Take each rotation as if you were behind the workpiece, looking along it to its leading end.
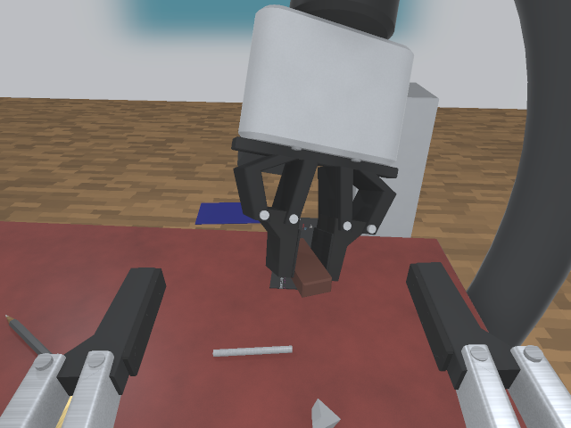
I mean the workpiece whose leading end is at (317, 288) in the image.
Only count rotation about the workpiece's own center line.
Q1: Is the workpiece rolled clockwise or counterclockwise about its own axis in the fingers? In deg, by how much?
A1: 15° clockwise
